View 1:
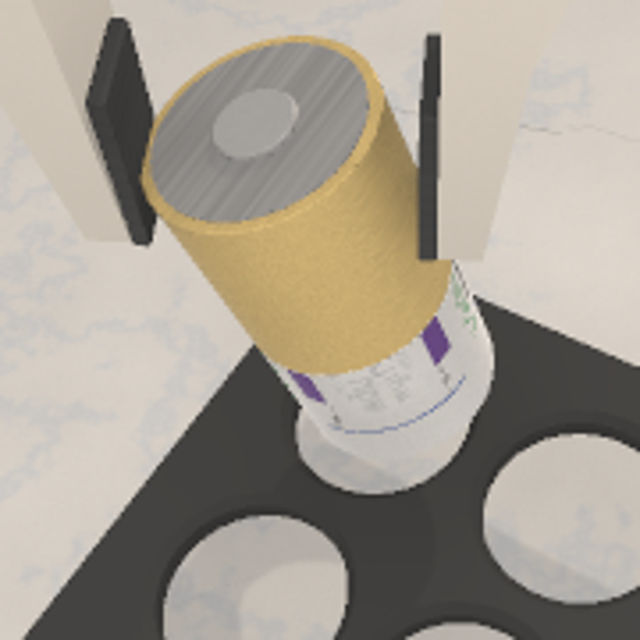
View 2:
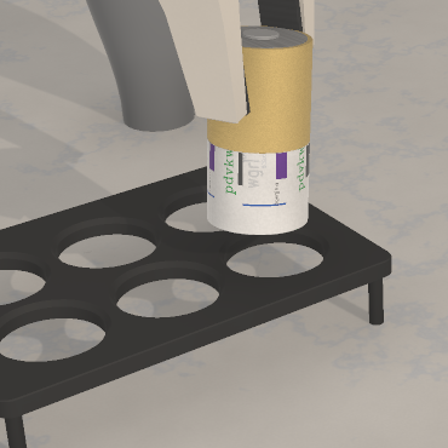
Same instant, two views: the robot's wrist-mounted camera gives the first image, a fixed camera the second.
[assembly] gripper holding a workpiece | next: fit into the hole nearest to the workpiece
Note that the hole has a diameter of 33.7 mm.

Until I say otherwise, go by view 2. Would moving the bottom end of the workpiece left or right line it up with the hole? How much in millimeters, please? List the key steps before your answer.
Leading end at (257, 218), hole at (274, 250)
Gap along the axis ≈ 14.4 mm
Pushed straight in, it lands at (260, 257)
Its miss has a component of 14.9 px left
Scale that way ≈ 3.01 px/mm
Offset = 14.9 / 3.01 = 5.0 mm
Answer: right, 5.0 mm
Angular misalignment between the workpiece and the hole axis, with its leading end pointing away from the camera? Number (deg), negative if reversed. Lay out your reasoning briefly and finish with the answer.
If it were straight, the workpiece would be seen about 63° from end-on
It's seen about 71° from end-on
Its back end leans 71 - 63 = 8° away from the camera, so its leading end points toward the camera
Answer: -8
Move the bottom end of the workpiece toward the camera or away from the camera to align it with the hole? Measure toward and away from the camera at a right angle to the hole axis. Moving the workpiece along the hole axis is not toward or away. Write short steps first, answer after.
View 2: leading end at (257, 218), hole at (274, 250)
View 1: leading end at (400, 374), hole at (379, 406)
Let g be the gap along the axis, d the offset away from view 2's camera, and s the offset to the right in view 2
s ≈ -4.9 mm
In view 2 it looks 10.7 mm out along the axis: 0.88 g + 0.47 d = 10.7
In view 1 it looks 5.0 mm across the axis (right is positive): -0.99 d - 0.17 s = 5.0
Solving: g = 14.4 mm, d = -4.2 mm
Answer: away
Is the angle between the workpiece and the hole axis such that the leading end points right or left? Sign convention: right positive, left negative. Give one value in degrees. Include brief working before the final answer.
Leading end at (257, 218)
50 mm back along its center line: (260, 70)
If it were straight, that would be at (248, 77)
The difference has a component of 12.0 px right
At about 3.19 px/mm, that's 12.0 / 3.19 = 3.8 mm
Its back end leans asin(3.8 / 50) = 4° that way, so its leading end points left
Answer: -4
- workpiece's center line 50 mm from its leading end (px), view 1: (289, 184)
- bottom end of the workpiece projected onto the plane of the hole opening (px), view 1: (412, 416)
